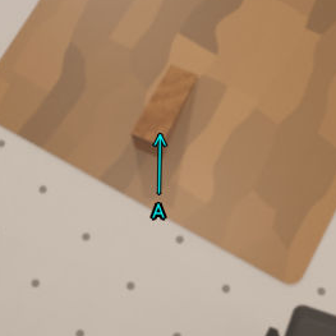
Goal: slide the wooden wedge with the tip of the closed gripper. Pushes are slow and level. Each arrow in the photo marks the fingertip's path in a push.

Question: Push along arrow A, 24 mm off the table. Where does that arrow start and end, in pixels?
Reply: From [159, 193] to [160, 134]

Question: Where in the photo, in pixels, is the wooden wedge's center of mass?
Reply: [160, 118]

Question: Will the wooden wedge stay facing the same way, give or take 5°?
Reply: Yes
